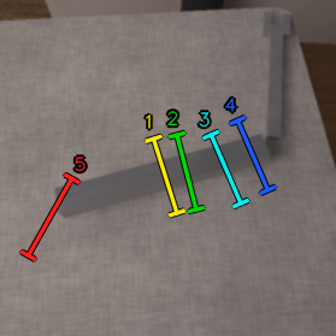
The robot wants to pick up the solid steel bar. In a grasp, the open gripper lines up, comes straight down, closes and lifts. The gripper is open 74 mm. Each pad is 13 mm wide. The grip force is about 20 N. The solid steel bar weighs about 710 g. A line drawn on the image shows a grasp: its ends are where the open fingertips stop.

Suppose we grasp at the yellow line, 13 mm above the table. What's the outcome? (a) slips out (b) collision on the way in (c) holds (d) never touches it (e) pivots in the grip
c
